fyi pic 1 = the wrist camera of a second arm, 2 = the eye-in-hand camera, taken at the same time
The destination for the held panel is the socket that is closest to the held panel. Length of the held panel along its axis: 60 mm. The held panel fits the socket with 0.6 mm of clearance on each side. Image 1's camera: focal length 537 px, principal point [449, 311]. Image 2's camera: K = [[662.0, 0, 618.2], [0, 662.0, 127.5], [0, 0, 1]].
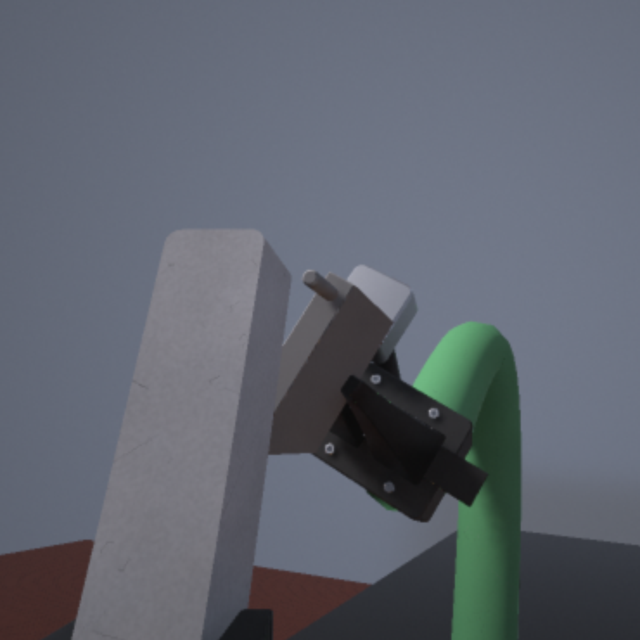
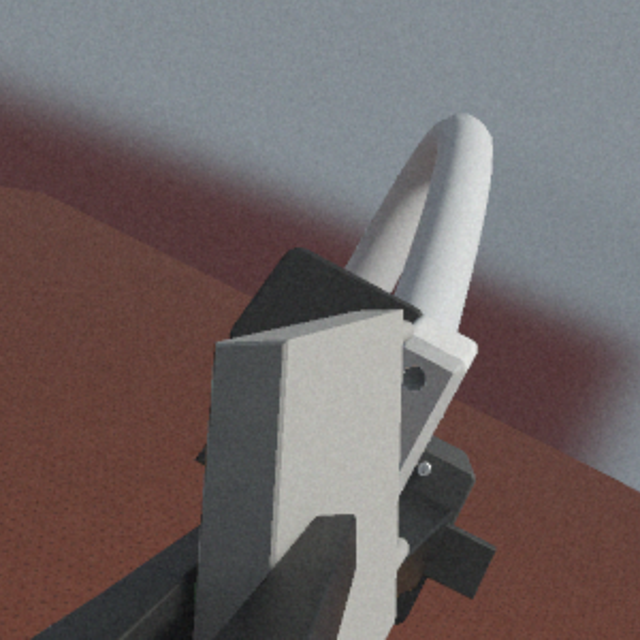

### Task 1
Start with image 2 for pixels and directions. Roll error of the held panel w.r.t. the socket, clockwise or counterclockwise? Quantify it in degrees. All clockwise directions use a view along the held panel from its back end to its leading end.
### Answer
30.1 deg counterclockwise
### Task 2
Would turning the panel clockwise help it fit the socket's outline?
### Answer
Yes.
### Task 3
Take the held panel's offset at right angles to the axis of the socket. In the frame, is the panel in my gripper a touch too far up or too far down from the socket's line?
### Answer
up
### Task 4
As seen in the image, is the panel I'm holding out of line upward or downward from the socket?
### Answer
upward
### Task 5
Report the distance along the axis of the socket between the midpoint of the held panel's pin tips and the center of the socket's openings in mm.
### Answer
19 mm
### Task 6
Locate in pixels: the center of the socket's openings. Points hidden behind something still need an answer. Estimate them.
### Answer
[369, 459]
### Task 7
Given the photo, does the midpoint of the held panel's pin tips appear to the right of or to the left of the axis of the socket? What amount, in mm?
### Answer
12 mm right
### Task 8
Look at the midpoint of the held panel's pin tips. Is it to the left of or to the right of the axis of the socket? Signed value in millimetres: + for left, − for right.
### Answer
-12
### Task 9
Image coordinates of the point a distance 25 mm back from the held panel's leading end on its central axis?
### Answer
[354, 478]
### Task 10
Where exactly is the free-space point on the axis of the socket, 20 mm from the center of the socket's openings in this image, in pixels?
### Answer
[335, 508]
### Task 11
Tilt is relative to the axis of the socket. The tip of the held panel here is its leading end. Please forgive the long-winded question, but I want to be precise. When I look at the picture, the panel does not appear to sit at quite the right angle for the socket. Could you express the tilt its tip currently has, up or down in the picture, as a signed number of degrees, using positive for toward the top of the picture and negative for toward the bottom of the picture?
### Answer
-9.2°
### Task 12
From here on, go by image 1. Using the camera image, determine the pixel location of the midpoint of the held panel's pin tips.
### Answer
[263, 350]
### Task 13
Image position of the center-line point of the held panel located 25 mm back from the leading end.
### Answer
[305, 365]
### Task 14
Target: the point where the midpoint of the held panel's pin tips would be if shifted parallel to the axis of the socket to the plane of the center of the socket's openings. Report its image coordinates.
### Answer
[228, 321]
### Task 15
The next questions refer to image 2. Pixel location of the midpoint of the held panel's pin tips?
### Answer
[401, 436]
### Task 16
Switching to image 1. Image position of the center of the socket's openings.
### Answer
[237, 408]
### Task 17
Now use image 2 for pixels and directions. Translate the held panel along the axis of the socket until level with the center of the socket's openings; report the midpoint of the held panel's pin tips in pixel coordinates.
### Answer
[425, 399]
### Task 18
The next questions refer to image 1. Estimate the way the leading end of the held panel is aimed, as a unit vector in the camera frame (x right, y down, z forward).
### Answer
[-0.13, -0.24, -0.96]
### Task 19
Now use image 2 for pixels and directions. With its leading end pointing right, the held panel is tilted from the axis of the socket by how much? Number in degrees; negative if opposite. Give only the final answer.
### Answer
1.1
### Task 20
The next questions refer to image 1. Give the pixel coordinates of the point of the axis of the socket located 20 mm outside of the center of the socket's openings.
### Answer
[274, 426]
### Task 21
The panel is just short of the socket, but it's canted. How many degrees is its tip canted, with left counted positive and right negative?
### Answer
+5.4°
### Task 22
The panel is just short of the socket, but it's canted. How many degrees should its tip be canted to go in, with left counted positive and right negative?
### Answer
-5.4°
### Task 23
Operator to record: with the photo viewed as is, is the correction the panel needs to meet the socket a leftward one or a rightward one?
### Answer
Rightward
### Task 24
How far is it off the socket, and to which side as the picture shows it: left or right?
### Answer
4 mm to the left
